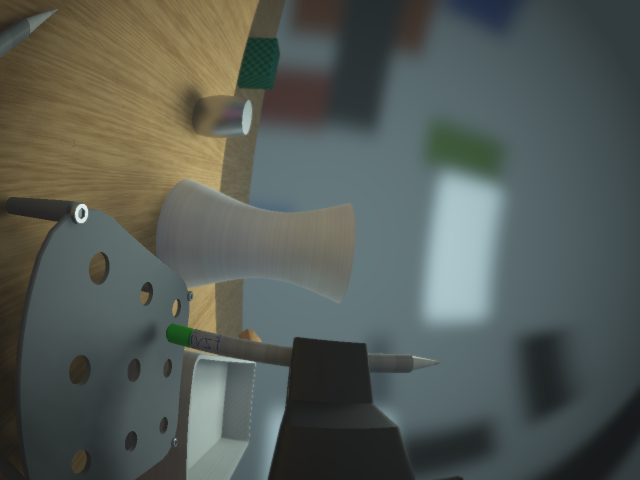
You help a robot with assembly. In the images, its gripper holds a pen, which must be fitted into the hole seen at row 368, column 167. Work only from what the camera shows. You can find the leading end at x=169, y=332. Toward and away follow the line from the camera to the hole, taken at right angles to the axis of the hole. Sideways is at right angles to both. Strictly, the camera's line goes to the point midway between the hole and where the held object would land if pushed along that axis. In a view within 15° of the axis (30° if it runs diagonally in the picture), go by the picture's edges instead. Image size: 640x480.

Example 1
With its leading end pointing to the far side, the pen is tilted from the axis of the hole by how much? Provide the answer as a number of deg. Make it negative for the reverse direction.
-1.0
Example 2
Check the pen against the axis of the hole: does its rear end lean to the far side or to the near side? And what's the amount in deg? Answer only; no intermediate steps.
1.0° to the far side
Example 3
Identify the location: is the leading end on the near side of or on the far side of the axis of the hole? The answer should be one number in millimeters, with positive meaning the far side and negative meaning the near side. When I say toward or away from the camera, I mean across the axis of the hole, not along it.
-15
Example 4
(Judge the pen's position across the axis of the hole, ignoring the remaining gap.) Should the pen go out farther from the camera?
Yes
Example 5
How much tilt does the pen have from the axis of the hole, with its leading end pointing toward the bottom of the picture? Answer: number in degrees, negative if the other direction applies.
-1.5
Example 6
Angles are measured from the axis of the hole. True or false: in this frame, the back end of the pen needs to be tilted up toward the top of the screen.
True
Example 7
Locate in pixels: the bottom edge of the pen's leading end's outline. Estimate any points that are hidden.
x=167, y=338
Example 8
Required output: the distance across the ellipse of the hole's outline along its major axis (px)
19
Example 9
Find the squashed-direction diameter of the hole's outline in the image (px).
8
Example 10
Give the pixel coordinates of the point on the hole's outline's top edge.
x=169, y=359
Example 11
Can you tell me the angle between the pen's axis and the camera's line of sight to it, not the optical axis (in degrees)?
64.5
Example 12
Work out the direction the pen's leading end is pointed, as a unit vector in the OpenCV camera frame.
[-0.99, -0.14, -0.08]
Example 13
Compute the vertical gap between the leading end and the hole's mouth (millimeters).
5
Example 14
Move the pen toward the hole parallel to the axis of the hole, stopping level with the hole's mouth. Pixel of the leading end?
x=157, y=329
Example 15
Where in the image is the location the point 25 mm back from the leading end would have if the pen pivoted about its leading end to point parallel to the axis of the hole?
x=234, y=345
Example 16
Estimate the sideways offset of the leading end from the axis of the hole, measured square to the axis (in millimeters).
21
